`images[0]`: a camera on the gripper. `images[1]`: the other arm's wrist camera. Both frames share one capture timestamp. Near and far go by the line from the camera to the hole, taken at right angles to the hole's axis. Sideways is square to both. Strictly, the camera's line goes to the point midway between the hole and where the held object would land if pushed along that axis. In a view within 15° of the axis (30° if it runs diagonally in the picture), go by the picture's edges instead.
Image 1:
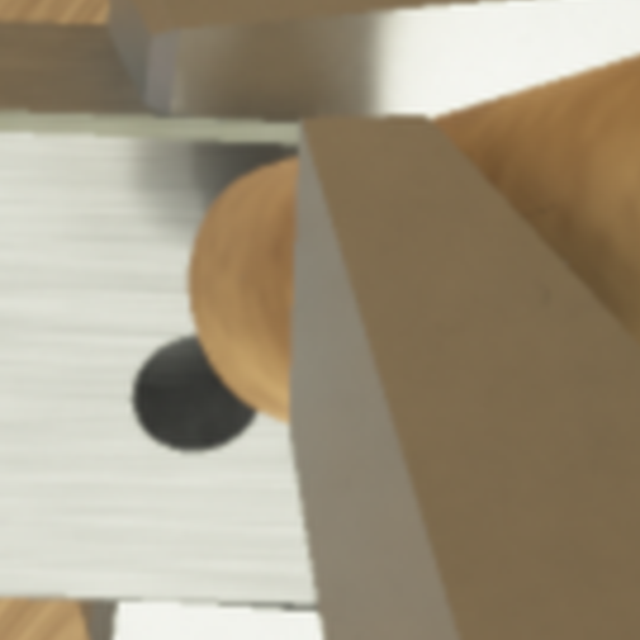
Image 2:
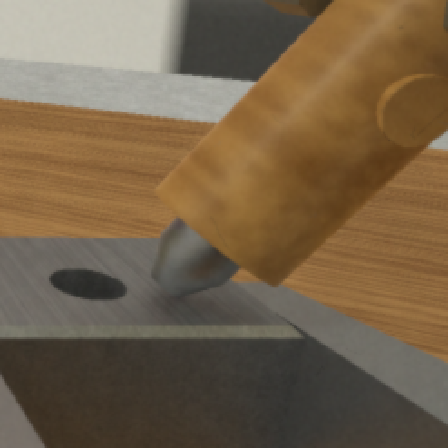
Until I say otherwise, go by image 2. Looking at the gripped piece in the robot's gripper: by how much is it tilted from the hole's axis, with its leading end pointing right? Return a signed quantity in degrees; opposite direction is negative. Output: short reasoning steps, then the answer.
Leading end at (164, 285)
30 mm back along its center line: (377, 73)
If it were straight, that would be at (204, 17)
The difference has a component of 186.7 px right
At about 11.5 px/mm, that's 186.7 / 11.5 = 16.2 mm
Its back end leans asin(16.2 / 30) = 33° that way, so its leading end points left
Answer: -33
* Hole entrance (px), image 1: (197, 394)
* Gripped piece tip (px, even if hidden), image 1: (260, 301)
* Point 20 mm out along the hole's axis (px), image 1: (279, 593)
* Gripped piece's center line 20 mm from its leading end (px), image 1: (406, 277)
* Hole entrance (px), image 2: (87, 284)
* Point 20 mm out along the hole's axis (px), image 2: (108, 116)
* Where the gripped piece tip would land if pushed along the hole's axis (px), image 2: (163, 295)
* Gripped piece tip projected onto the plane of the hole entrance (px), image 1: (255, 291)
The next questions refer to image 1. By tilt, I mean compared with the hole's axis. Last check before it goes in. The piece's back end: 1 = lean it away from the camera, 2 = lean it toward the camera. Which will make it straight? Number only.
1
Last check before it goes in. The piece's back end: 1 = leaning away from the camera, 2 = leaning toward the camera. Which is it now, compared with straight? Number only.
2
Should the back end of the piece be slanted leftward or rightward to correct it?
It should be slanted leftward.
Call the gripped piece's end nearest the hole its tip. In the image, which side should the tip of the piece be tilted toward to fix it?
Right
